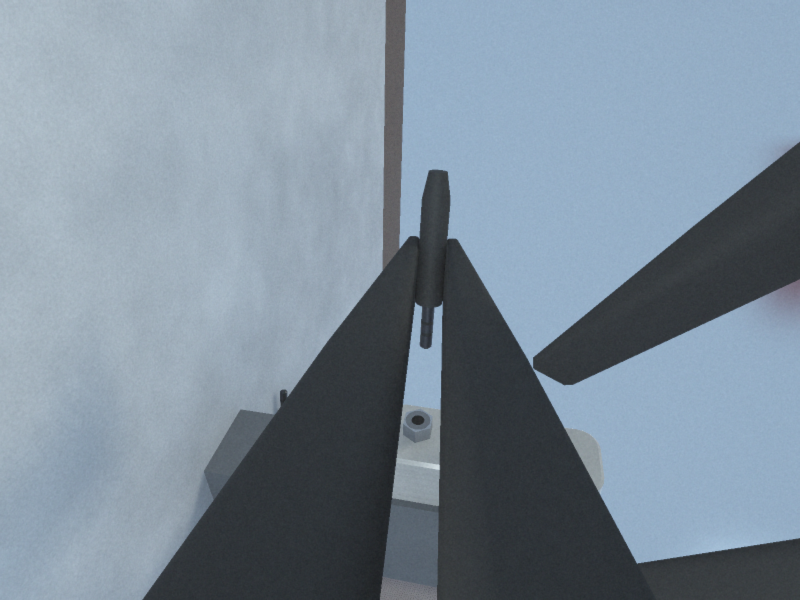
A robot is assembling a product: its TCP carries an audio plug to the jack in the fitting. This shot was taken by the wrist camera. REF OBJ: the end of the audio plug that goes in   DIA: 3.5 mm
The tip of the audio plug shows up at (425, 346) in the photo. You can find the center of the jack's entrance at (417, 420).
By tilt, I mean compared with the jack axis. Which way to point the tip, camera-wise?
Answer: Away from the camera.
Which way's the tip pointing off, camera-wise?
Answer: Toward the camera.
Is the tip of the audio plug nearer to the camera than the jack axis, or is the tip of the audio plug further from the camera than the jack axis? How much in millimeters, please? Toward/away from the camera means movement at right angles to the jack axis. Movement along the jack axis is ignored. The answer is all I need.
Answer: Nearer, 2 mm
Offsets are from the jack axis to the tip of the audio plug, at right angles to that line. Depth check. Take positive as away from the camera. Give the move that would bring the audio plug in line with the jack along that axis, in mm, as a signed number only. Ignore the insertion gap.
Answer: +2
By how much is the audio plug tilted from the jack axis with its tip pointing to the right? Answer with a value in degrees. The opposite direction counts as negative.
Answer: -2
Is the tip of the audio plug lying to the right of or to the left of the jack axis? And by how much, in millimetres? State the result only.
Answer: Right, 2 mm
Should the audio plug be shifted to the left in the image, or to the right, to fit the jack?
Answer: It should be shifted to the left.
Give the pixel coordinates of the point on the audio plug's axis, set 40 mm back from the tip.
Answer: (435, 210)
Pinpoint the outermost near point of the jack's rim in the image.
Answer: (417, 425)
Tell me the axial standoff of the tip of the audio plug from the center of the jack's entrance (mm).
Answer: 34 mm
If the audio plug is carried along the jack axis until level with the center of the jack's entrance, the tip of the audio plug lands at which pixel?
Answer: (423, 425)
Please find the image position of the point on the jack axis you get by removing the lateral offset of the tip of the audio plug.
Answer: (419, 341)
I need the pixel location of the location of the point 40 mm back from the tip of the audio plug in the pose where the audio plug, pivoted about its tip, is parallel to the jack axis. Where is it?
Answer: (429, 222)
